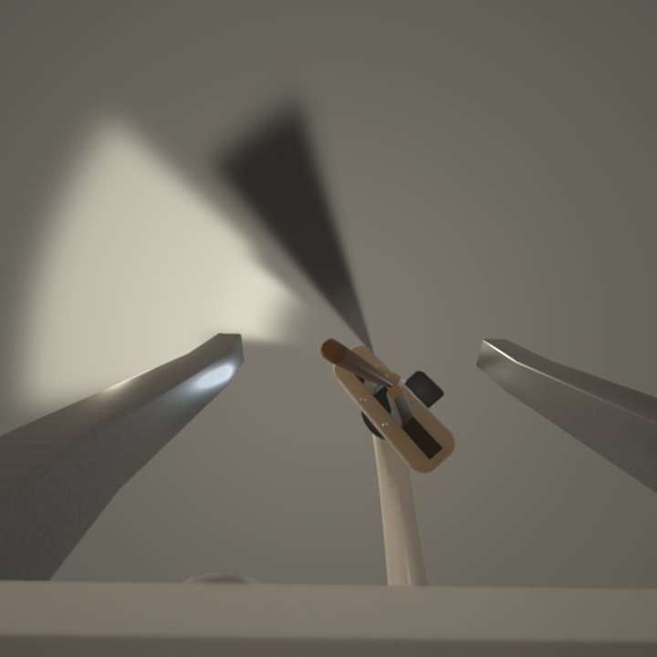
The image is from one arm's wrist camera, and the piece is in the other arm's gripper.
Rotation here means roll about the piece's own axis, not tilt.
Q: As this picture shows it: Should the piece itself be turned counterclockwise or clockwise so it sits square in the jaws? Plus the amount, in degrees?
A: Clockwise, 14°
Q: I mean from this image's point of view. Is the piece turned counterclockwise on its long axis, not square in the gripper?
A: Yes
